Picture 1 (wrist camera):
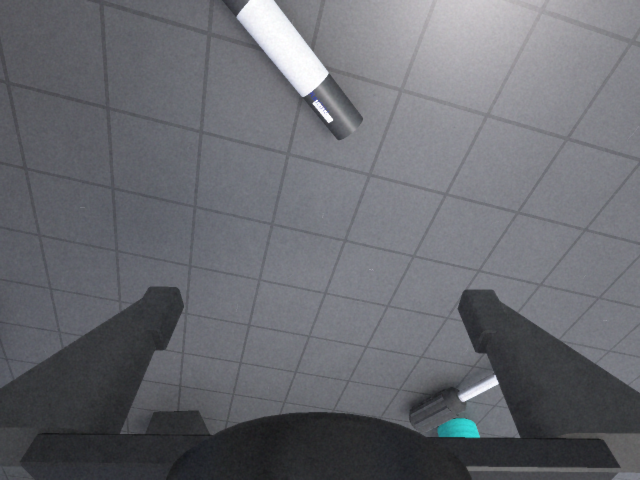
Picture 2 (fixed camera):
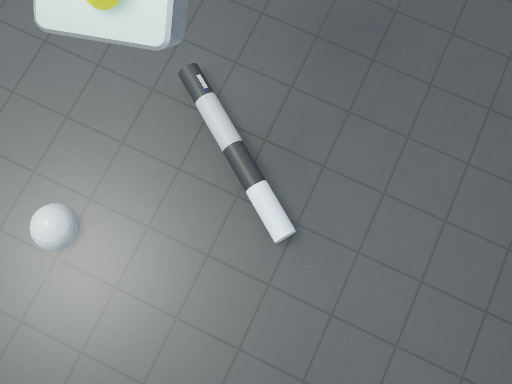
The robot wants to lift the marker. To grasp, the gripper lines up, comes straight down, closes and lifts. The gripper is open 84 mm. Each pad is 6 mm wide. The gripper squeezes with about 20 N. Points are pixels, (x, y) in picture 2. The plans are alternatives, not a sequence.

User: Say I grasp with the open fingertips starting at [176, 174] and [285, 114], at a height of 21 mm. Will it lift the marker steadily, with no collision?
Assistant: No

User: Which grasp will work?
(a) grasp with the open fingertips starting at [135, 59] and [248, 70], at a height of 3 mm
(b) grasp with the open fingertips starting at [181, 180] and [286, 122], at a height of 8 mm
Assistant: (b)

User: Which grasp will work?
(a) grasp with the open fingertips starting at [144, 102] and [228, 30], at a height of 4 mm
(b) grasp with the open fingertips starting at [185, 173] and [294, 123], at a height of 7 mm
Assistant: (b)
